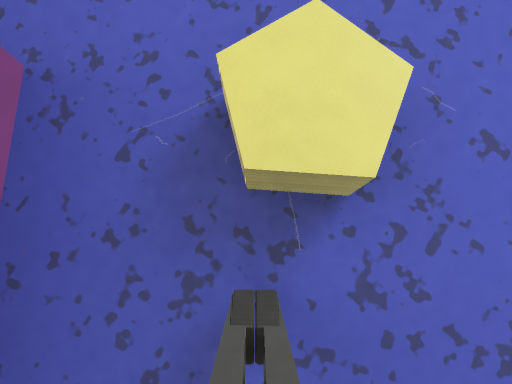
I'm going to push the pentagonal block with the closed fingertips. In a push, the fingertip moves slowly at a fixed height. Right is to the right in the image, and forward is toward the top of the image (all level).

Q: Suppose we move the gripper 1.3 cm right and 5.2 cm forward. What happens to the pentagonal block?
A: It slides along with almost no turn.
